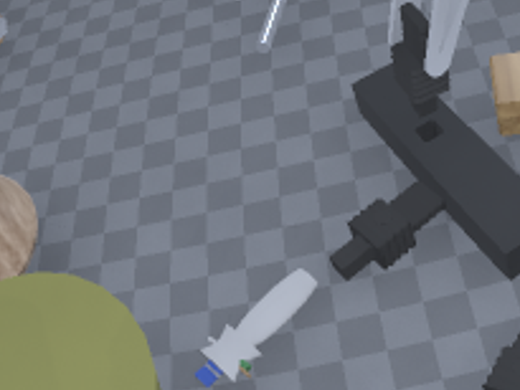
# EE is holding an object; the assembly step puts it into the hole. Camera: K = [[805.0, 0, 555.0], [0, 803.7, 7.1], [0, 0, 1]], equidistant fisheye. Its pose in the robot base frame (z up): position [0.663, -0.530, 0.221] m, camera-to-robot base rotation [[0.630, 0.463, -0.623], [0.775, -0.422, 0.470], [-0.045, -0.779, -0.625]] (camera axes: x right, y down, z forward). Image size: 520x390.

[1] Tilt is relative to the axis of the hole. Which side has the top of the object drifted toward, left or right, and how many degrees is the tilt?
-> Right, 4.5°
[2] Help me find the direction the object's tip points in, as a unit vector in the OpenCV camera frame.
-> [-0.03, 0.78, 0.62]
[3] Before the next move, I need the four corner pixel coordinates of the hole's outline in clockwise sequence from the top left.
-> [413, 129], [432, 118], [445, 131], [425, 143]
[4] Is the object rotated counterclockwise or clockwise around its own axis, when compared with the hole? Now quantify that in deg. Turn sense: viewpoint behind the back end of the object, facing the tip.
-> Unclear from this view: somewhere between 15.0° clockwise and 24.0° counterclockwise. I'd look again from closer, or from another side.
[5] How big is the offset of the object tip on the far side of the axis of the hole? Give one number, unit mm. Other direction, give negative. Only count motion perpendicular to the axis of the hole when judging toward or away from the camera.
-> +5
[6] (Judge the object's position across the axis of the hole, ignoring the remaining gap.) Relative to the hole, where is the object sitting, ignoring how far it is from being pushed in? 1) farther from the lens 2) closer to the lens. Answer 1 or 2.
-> 1
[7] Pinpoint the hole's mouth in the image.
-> [429, 130]
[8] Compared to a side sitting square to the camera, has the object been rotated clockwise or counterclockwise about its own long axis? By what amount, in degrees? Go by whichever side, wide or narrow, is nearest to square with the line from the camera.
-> Can't tell exactly from this view: probably between 7.0° clockwise and 32.0° counterclockwise. A closer look or another angle would help.
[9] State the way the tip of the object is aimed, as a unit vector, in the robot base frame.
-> [-0.04, -0.07, -1.00]
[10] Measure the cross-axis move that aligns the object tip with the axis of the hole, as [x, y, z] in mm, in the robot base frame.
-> [4.9, -2.3, 0.0]
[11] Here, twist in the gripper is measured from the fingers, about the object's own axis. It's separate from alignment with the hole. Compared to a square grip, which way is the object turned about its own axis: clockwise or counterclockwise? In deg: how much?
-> Unclear from this view: somewhere between 31.0° clockwise and 8.0° counterclockwise. I'd look again from closer, or from another side.
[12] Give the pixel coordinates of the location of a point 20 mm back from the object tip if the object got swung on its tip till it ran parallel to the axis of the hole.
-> [415, 66]
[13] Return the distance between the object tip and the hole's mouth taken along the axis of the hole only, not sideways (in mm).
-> 6
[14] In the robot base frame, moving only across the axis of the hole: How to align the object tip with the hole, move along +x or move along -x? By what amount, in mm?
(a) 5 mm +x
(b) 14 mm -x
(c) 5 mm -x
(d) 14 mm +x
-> a
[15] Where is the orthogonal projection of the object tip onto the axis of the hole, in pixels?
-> [426, 118]
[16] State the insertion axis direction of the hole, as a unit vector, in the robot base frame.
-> [0.00, 0.00, -1.00]
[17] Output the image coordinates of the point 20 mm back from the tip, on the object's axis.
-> [420, 66]
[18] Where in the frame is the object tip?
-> [424, 107]
